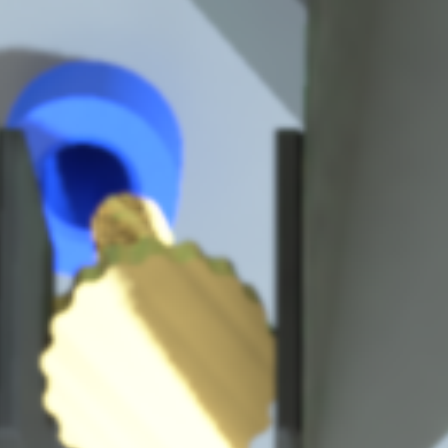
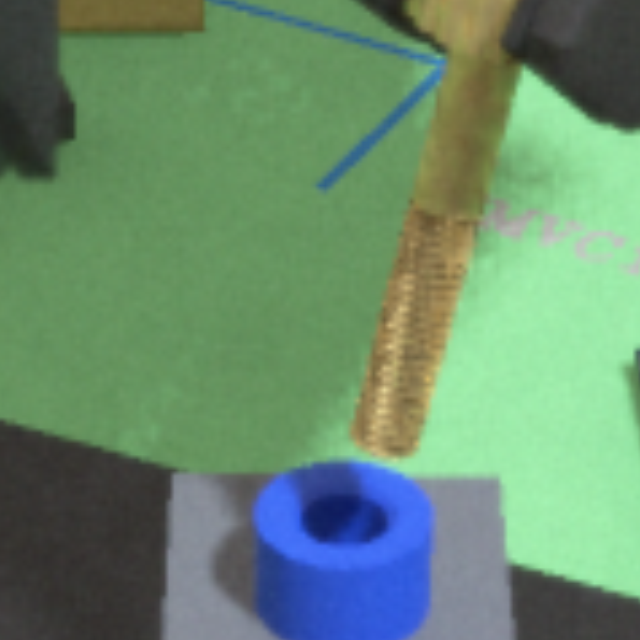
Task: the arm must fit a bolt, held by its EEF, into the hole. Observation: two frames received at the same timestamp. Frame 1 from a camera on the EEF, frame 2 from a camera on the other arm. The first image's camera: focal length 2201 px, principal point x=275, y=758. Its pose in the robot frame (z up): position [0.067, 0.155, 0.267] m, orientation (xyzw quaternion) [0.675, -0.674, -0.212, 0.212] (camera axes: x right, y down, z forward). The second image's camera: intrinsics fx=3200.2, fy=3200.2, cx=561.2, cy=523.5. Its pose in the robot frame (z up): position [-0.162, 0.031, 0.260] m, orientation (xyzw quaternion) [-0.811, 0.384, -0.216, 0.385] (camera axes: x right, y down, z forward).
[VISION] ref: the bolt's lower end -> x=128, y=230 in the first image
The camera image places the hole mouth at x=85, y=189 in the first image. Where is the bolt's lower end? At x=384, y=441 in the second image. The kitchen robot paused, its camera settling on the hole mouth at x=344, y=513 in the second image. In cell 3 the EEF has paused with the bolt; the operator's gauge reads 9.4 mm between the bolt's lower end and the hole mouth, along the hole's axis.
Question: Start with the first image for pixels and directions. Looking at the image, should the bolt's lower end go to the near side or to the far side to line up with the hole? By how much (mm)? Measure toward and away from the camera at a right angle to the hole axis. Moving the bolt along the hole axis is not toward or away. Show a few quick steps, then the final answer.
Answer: The first image: leading end at x=128, y=230, hole at x=85, y=189
The second image: leading end at x=384, y=441, hole at x=344, y=513
Let g be the gap along the axis, d the offset away from the first image's camera, and s the offset to the right in the first image
s ≈ 3.9 mm
In the first image it looks 2.3 mm out along the axis: 0.36 g + 0.93 d - 0.03 s = 2.3
In the second image it looks 6.0 mm out along the axis: 0.79 g - 0.38 d - 0.48 s = 6.0
Solving: g = 9.5 mm, d = -1.1 mm
Answer: 1.1 mm to the far side
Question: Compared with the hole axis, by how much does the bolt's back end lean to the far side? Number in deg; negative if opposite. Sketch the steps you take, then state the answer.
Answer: Leading end at x=128, y=230
30 mm back along its center line: x=150, y=319
If it were straight, that would be at x=103, y=399
The difference has a component of 82.7 px to the near side
At about 13.9 px/mm, that's 82.7 / 13.9 = 5.9 mm
Its back end leans asin(5.9 / 30) = 11° that way, so its leading end points to the far side
Answer: -11
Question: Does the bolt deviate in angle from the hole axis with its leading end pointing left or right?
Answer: left
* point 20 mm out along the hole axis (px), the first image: x=66, y=287
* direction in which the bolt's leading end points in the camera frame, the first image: [-0.11, -0.41, 0.90]
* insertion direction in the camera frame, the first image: [0.00, -0.57, 0.82]
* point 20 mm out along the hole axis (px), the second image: x=347, y=318
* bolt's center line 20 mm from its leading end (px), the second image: x=439, y=234
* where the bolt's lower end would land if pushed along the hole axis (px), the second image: x=381, y=531
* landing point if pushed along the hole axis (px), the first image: x=134, y=187
